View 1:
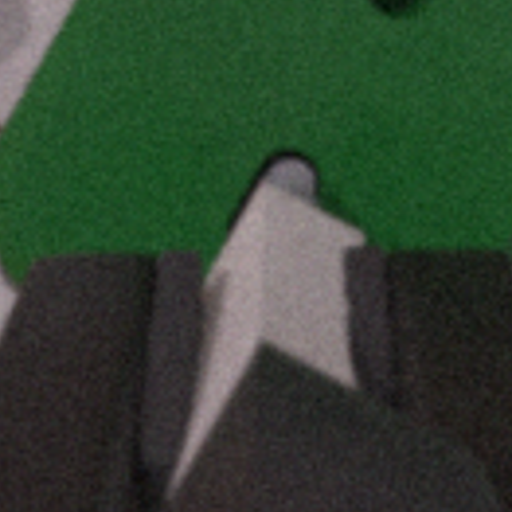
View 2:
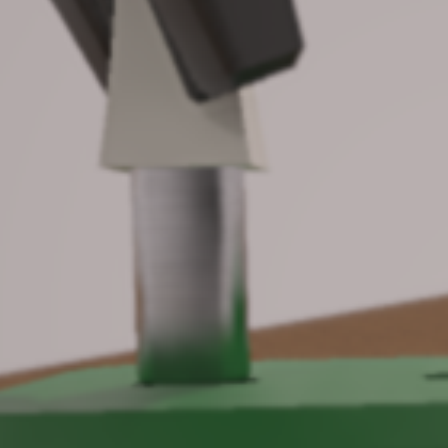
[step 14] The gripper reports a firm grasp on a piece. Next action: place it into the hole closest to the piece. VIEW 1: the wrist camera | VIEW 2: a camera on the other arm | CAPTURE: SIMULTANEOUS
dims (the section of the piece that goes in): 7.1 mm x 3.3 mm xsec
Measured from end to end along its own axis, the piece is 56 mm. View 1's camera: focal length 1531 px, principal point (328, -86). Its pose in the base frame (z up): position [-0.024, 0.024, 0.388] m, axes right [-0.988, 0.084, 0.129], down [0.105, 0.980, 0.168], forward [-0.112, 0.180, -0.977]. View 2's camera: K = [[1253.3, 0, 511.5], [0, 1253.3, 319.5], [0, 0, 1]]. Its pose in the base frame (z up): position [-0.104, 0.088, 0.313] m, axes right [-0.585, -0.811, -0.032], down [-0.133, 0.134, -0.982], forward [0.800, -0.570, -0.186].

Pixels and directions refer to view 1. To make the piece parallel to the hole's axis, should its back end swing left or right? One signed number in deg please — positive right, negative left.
0
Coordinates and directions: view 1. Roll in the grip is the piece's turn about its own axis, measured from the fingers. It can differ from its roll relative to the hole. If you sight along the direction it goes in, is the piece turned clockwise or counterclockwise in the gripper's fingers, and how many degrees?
Clockwise, 30 degrees
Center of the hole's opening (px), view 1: (273, 207)
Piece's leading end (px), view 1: (276, 210)
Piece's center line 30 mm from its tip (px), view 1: (268, 404)
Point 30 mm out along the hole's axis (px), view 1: (261, 399)
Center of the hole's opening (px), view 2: (196, 382)
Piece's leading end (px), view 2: (194, 379)
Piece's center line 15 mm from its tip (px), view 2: (186, 139)
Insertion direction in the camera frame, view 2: [0.02, 1.00, 0.05]
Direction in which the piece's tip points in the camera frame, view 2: [0.02, 1.00, 0.06]
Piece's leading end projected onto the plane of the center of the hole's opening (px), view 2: (194, 382)
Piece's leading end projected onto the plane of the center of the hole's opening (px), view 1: (276, 209)
